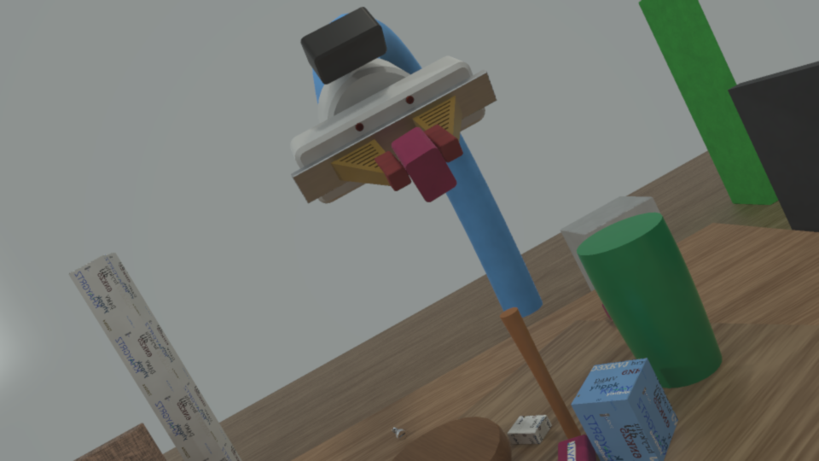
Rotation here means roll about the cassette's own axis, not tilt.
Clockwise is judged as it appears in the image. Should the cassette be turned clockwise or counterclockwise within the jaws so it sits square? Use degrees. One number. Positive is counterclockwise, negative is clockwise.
-6

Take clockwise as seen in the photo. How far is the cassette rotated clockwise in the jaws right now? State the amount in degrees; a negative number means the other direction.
-6

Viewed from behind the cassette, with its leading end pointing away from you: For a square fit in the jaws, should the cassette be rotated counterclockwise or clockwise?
Counterclockwise

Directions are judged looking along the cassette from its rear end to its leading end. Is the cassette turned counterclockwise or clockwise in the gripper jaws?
Clockwise
